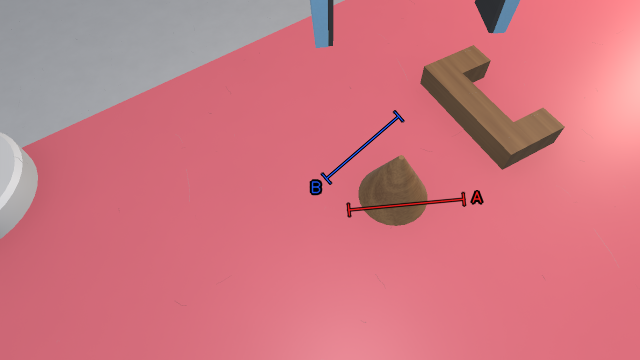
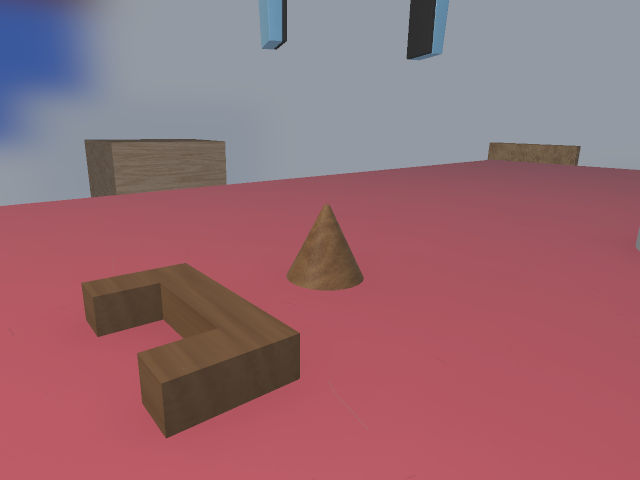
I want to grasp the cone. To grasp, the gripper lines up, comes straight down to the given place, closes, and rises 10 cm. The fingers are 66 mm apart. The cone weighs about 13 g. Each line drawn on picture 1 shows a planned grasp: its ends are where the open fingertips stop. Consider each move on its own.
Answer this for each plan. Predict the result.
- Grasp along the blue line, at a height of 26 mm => The fingers miss it, and close on air.
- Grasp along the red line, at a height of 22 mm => It slips out as the fingers close.
